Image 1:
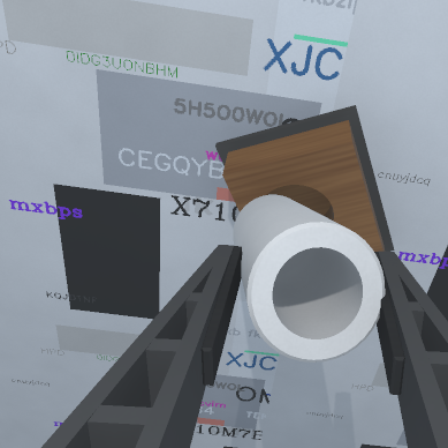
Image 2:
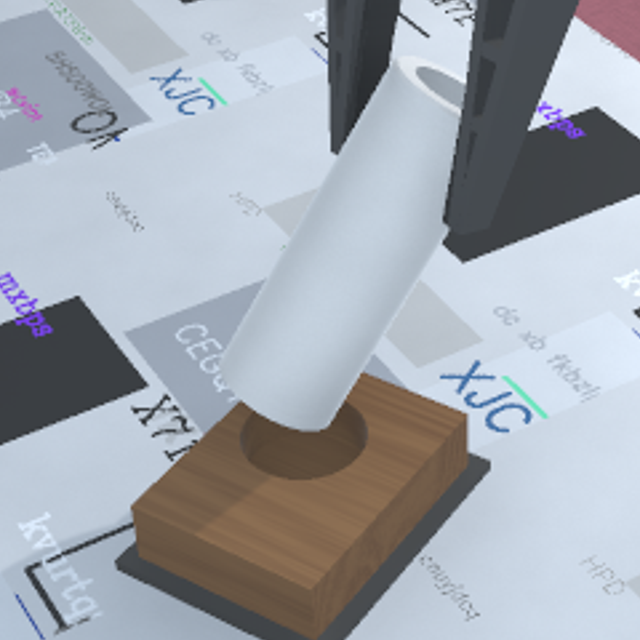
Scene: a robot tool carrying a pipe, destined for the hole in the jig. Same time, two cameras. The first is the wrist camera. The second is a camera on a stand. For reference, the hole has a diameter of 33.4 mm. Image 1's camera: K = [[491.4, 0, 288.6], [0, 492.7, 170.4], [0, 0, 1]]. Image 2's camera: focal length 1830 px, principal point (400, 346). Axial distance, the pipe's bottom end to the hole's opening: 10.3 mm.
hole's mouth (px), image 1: (295, 216)
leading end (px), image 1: (272, 234)
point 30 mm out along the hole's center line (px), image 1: (294, 265)
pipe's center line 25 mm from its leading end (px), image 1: (280, 244)
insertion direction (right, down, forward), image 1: [0.03, -0.54, 0.84]
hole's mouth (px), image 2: (304, 435)
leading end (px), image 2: (275, 390)
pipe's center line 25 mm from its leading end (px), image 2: (321, 313)
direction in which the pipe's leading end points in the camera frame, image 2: [-0.49, 0.78, 0.38]
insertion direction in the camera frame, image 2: [0.02, 0.77, 0.64]
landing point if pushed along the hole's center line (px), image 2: (278, 419)
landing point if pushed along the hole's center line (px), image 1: (273, 218)

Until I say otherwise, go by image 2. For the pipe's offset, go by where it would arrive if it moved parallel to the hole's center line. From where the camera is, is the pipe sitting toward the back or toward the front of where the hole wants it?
back

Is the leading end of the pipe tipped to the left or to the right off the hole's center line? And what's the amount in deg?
32° left

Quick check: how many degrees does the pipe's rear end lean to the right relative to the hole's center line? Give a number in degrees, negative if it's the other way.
+32

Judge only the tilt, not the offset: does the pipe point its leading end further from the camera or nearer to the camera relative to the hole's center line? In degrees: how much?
10° nearer

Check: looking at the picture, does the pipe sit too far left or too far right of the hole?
Too far left

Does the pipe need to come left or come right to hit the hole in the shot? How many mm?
Right, 6 mm
